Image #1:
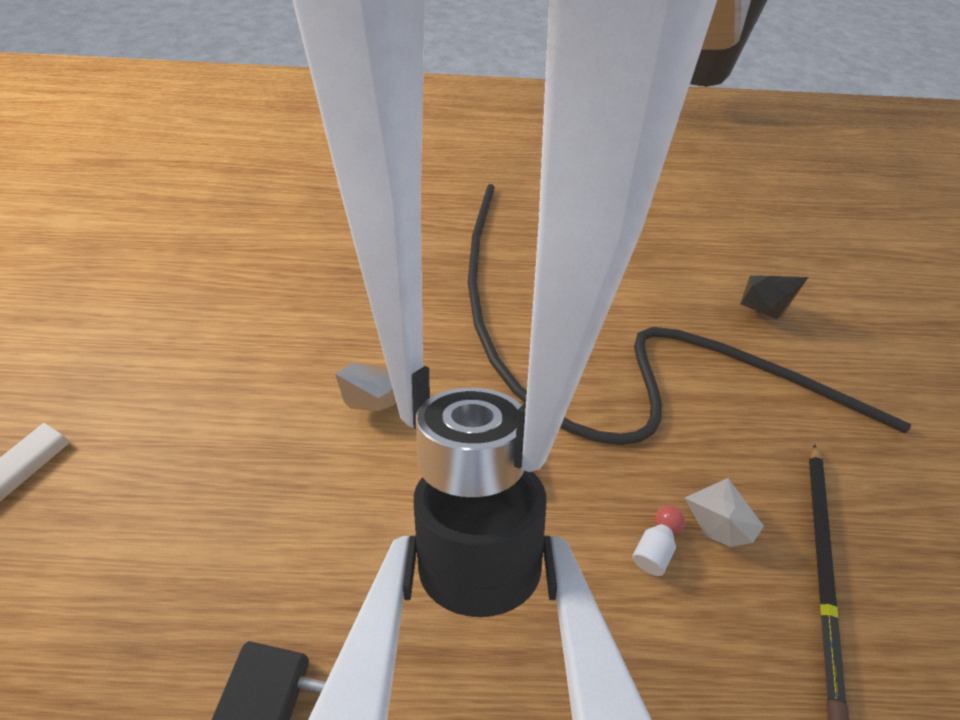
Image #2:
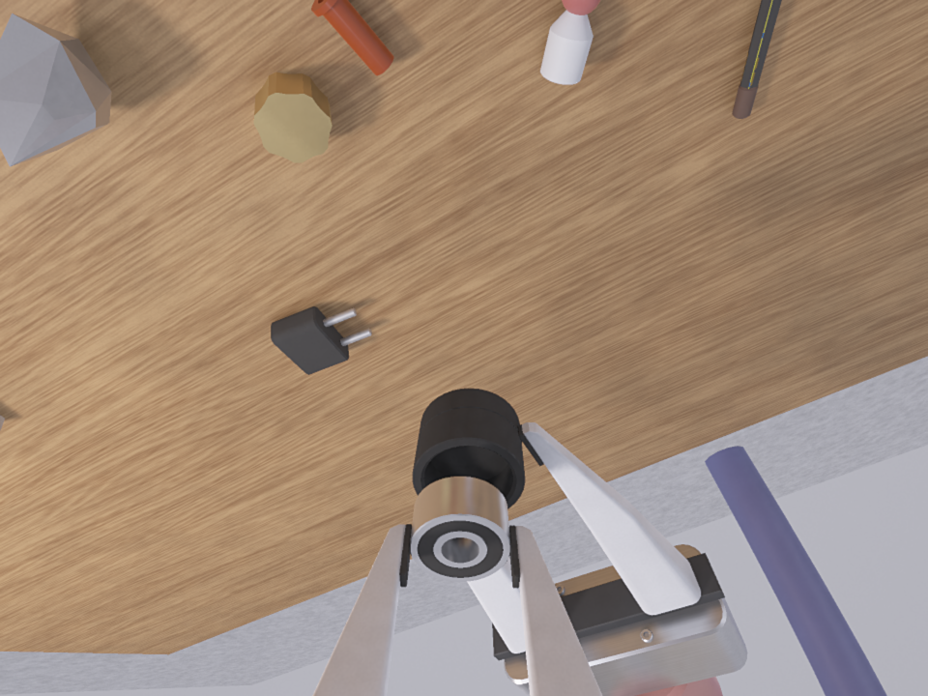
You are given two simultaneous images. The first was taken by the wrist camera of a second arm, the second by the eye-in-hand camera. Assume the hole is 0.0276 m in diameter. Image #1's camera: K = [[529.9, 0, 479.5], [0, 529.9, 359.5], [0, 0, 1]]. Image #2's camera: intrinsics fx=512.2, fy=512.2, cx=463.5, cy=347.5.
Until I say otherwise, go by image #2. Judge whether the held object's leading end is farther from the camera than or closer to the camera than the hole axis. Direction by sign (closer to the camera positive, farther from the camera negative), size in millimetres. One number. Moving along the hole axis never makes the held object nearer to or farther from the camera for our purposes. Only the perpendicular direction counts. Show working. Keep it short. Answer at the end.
Image #2: leading end at (460, 510), hole at (468, 482)
Image #1: leading end at (471, 460), hole at (480, 493)
Let g be the gap along the axis, d the offset away from image #2's camera, and s the offset to the right in image #2
s ≈ -2.0 mm
In image #2 it looks 8.2 mm out along the axis: 0.71 g + 0.7 d + 0.01 s = 8.2
In image #1 it looks 8.1 mm out along the axis: 0.76 g - 0.56 d - 0.34 s = 8.1
Solving: g = 10.5 mm, d = 1.1 mm
Answer: -1.1

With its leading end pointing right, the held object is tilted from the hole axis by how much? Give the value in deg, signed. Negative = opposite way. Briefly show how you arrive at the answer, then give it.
Leading end at (460, 510)
10 mm back along its center line: (460, 539)
If it were straight, that would be at (459, 539)
The difference has a component of 1.0 px right
At about 3.65 px/mm, that's 1.0 / 3.65 = 0.3 mm
Its tail end leans asin(0.3 / 10) = 2° that way, so its leading end points left
Answer: -2
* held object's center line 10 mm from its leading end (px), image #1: (472, 427)
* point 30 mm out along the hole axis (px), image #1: (480, 394)
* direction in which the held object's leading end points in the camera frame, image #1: [-0.03, 0.89, 0.45]
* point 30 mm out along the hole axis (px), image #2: (465, 567)
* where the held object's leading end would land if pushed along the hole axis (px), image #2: (462, 484)
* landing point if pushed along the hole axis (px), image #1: (471, 492)

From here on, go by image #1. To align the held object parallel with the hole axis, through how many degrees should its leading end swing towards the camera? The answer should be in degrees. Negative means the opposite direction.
0
